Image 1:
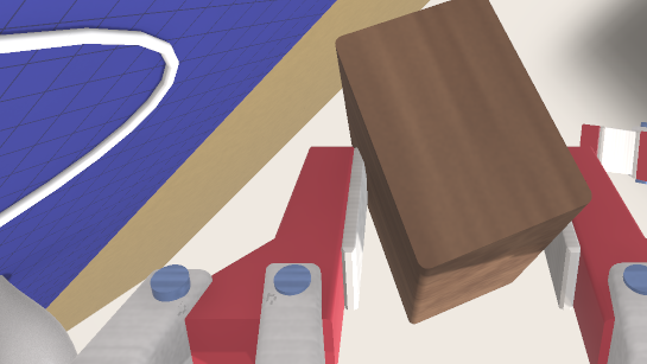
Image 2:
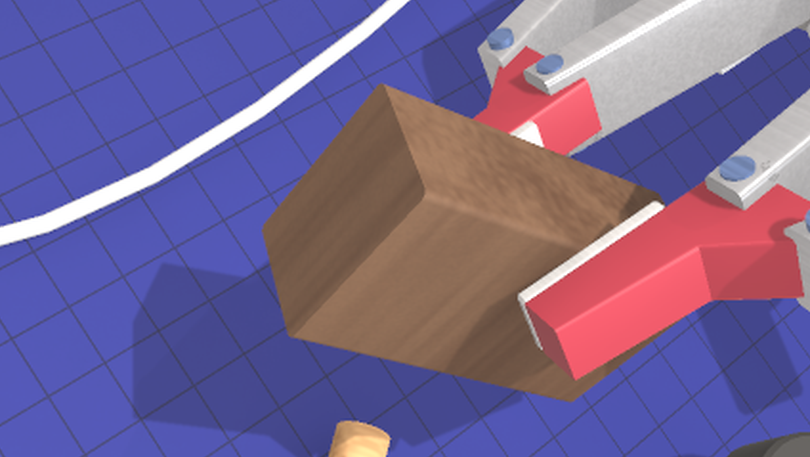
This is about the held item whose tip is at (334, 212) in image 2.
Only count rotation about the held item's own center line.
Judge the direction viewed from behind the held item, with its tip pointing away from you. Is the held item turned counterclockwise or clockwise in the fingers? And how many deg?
Counterclockwise, 21.4°
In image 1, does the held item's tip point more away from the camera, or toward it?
Away
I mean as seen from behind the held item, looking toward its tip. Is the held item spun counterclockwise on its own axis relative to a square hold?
Yes
